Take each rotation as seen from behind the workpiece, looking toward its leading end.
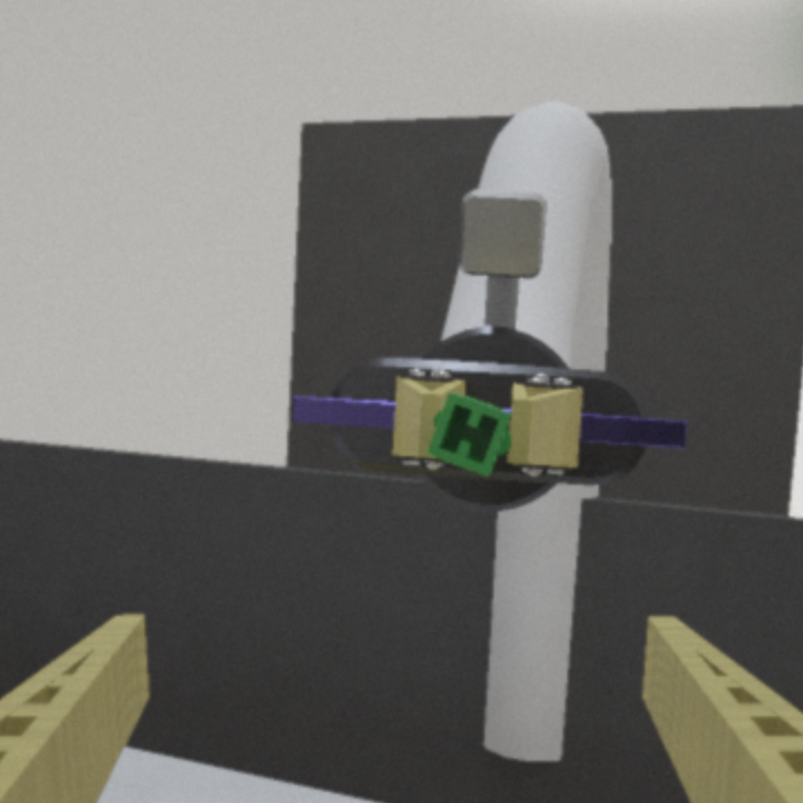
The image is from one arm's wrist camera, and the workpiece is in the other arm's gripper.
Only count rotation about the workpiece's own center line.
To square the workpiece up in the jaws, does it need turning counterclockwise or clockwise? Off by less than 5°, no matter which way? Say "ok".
Clockwise

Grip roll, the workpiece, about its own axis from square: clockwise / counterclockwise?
Counterclockwise
